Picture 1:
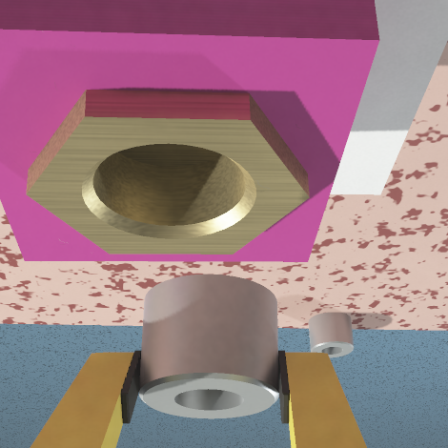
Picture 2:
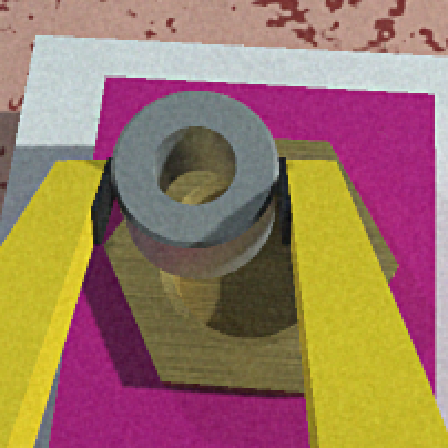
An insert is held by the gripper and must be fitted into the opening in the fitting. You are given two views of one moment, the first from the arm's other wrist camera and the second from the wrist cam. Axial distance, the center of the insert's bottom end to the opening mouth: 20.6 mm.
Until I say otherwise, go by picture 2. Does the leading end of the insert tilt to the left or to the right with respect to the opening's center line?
left

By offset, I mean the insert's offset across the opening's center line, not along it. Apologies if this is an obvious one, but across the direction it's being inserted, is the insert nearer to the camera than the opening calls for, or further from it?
further

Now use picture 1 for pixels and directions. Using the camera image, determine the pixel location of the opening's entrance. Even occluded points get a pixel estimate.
(170,196)

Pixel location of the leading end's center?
(211,304)

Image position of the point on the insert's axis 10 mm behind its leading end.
(209,358)

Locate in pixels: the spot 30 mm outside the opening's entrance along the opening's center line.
(169,351)

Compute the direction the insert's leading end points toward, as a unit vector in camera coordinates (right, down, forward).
[0.00, -0.92, 0.40]

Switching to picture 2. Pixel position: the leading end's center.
(200,205)

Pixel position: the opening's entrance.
(249,255)

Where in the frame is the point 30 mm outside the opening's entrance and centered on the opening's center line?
(243,198)

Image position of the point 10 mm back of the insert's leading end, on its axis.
(197,183)

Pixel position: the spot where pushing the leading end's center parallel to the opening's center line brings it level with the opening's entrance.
(209,243)

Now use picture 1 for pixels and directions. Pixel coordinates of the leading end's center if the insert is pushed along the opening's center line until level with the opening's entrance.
(208,201)
